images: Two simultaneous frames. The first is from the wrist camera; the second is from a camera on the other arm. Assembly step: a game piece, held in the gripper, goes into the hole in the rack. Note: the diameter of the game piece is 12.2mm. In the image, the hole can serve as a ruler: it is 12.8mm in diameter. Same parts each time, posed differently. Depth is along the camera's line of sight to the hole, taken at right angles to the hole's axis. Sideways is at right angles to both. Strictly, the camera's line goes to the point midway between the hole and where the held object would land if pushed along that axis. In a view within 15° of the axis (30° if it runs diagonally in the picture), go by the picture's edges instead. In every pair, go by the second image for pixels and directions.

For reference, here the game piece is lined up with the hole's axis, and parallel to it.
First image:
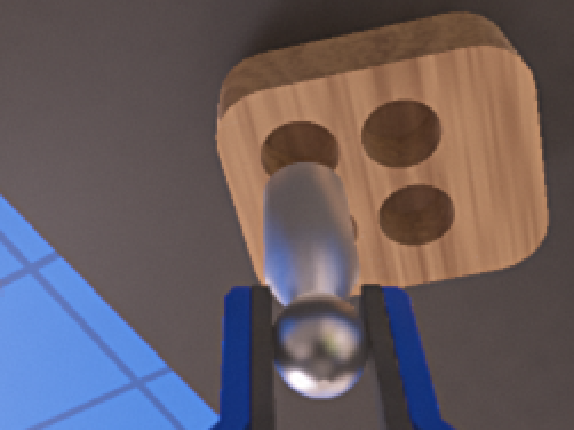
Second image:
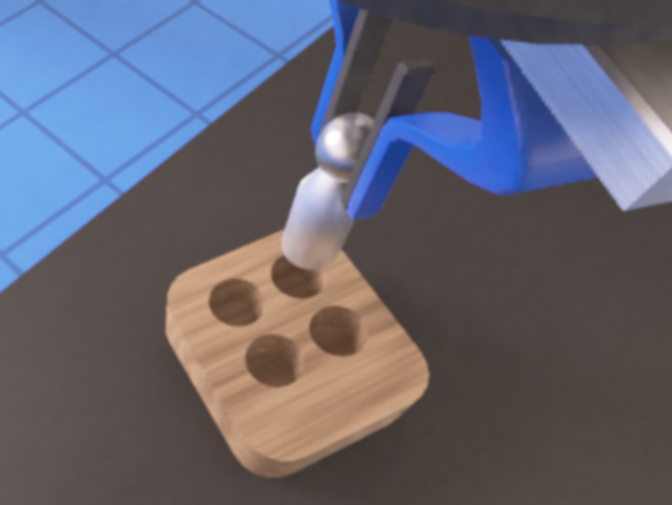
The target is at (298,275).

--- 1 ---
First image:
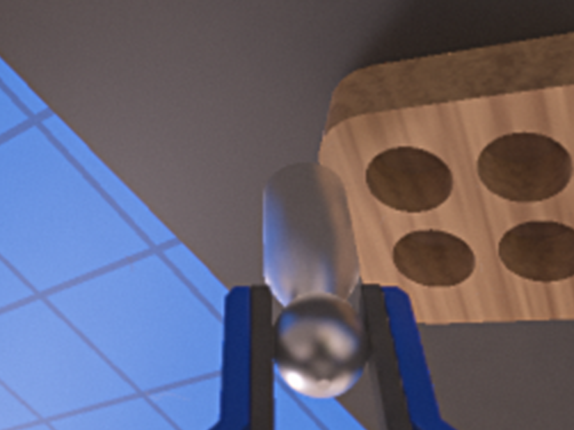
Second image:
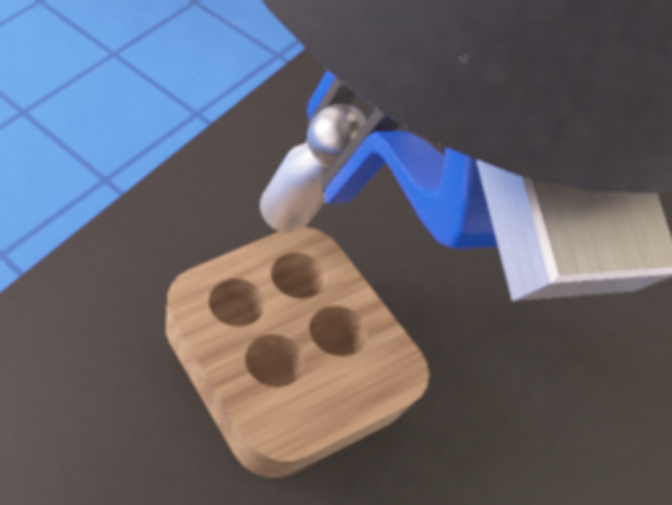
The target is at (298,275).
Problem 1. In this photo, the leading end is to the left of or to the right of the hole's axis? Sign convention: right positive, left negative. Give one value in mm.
-8
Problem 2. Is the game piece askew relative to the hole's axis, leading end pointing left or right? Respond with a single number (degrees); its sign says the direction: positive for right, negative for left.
-12
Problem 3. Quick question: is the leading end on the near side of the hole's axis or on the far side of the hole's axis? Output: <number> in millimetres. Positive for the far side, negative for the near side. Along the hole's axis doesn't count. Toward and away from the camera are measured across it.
13

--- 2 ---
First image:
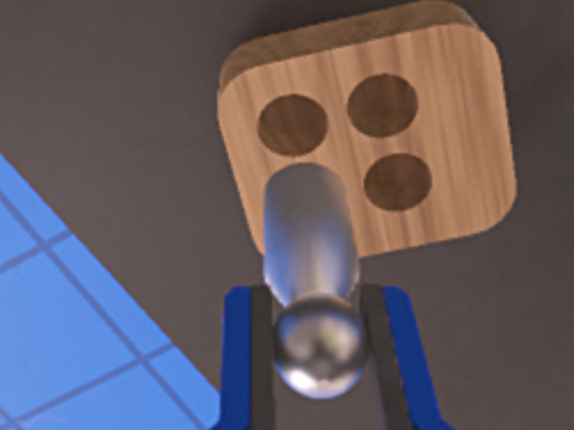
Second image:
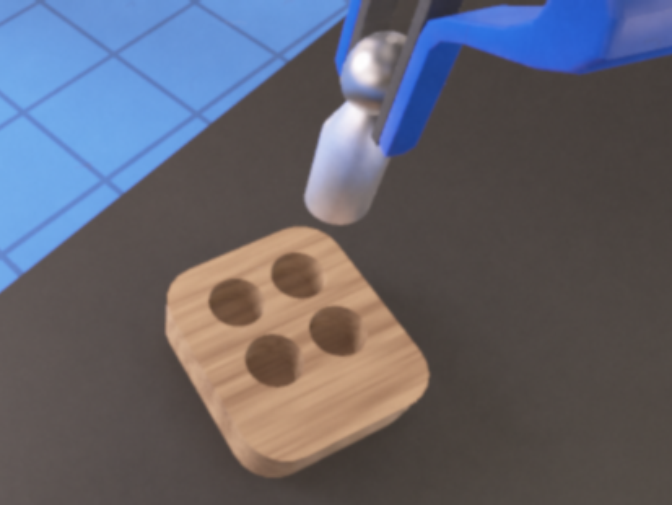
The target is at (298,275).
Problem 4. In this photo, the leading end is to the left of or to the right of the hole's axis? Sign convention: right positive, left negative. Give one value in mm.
2
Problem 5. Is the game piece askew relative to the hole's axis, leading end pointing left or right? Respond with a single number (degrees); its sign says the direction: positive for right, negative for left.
3
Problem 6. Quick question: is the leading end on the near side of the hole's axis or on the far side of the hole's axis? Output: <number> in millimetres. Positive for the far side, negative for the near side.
1

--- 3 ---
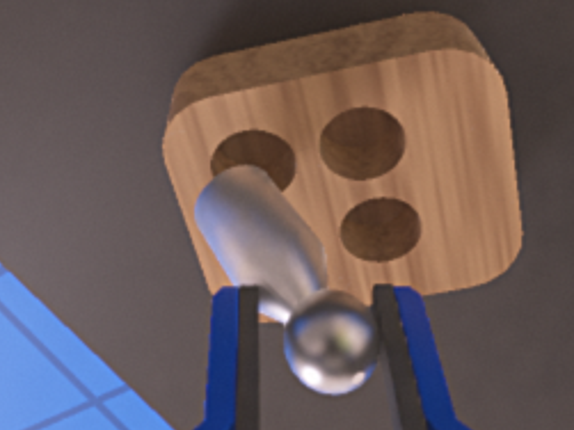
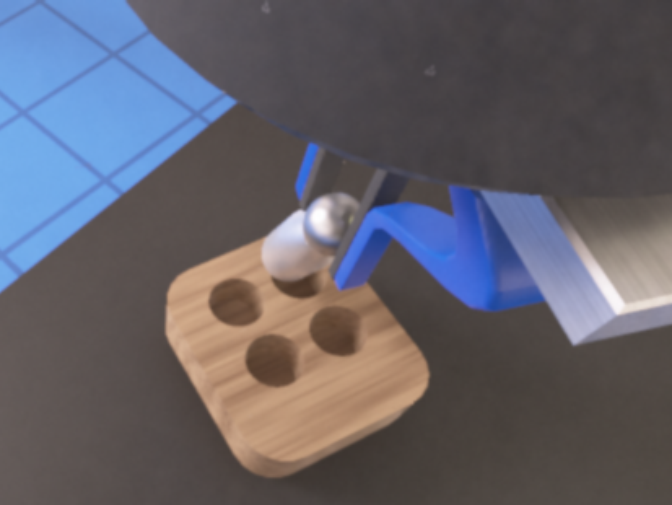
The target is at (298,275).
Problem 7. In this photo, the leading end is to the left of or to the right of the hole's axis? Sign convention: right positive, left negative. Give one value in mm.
-4
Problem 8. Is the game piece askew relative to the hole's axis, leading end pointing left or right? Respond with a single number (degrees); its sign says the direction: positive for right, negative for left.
-13
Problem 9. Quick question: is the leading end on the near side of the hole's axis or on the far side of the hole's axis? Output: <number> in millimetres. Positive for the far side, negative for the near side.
1

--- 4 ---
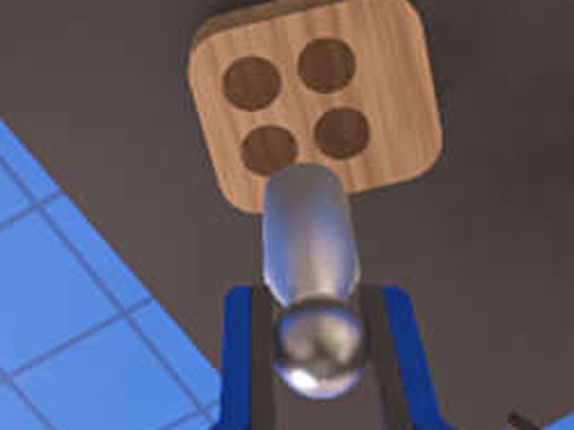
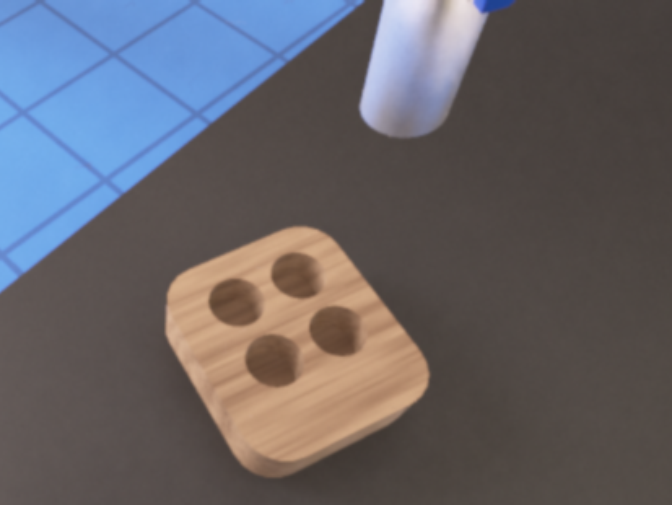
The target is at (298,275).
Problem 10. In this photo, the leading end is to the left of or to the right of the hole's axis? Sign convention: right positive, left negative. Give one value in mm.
5
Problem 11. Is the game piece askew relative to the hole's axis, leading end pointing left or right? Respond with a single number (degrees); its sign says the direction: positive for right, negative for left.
7
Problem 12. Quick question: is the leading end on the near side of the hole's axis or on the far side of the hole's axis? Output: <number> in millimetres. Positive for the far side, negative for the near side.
-3

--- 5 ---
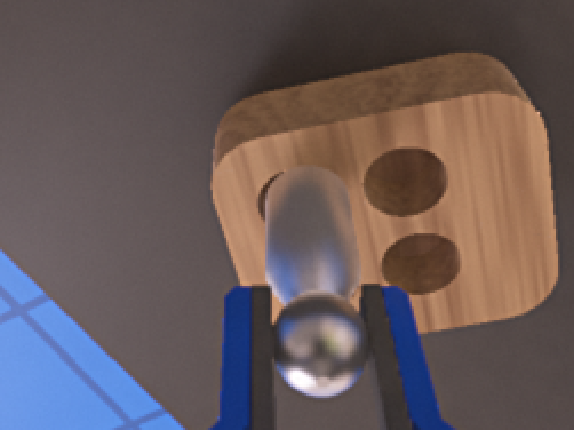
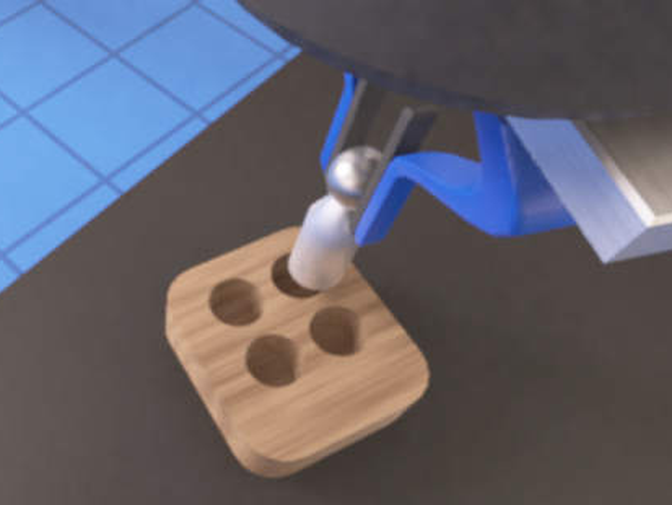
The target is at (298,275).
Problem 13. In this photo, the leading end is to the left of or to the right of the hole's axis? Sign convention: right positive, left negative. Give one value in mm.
3
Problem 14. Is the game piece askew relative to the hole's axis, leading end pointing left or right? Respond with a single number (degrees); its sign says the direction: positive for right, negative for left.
-1
